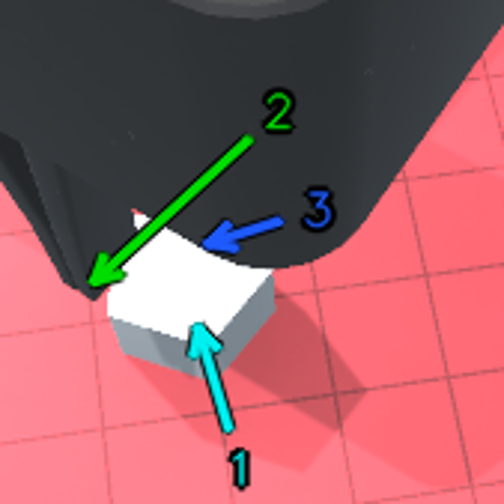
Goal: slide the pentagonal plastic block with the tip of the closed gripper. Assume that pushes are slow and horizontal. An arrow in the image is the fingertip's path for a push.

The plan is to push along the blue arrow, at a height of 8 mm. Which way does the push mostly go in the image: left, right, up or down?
left

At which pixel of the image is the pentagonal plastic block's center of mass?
(188, 289)

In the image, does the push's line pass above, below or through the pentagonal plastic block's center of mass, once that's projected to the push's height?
Above it

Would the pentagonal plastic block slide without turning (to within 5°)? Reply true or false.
false
